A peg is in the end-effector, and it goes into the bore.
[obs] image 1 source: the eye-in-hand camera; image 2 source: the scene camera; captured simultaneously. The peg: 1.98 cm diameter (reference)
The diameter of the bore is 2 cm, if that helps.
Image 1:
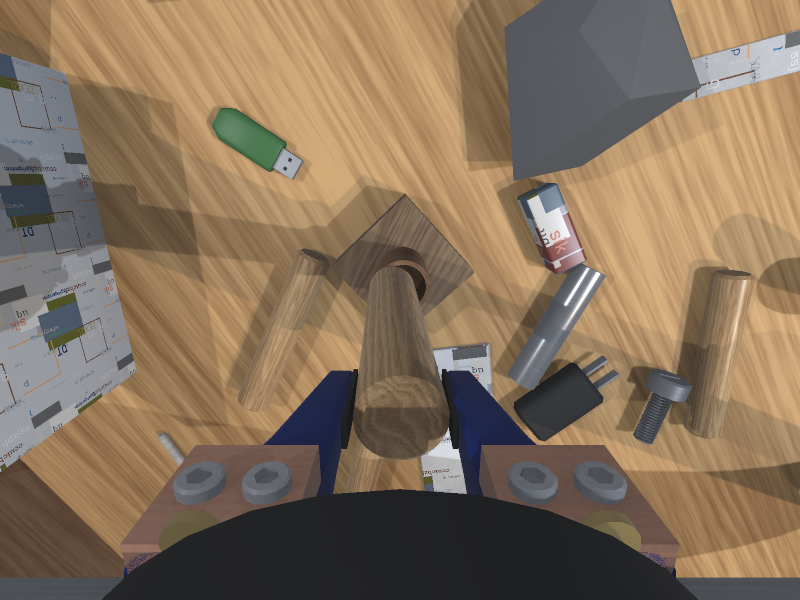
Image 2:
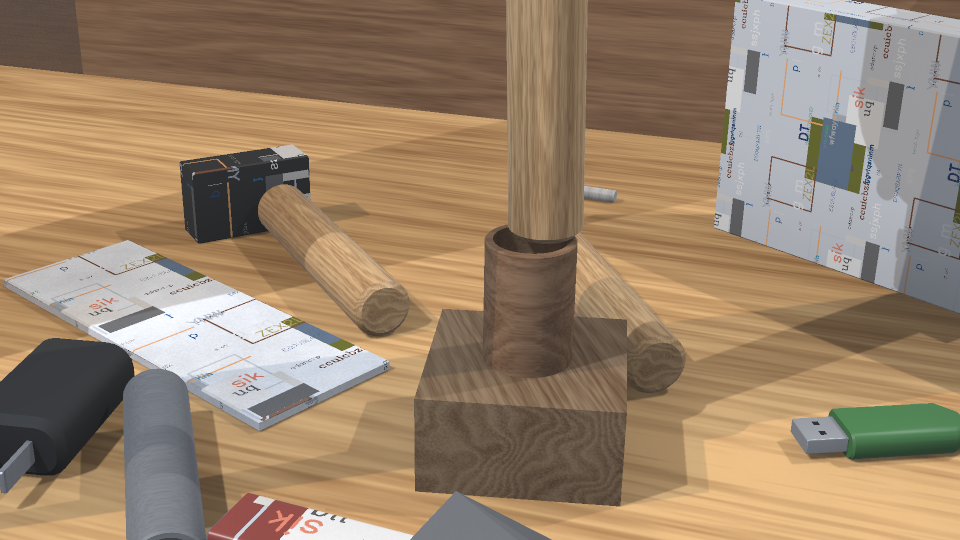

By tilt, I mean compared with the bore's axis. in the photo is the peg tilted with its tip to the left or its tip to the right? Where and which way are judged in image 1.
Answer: left
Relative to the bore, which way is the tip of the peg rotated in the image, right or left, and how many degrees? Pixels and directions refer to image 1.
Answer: Left, 2 degrees
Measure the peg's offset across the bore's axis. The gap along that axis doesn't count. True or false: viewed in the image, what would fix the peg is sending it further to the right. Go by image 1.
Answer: True
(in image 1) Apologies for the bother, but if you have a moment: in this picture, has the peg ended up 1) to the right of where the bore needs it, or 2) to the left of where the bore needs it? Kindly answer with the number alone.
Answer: 2
